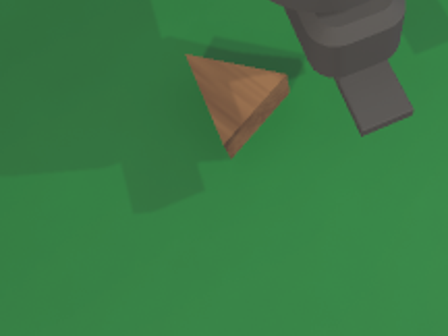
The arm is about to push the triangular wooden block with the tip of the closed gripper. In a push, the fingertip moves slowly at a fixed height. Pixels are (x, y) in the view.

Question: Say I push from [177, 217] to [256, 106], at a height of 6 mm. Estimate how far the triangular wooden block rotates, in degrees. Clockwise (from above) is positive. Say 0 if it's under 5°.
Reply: -63
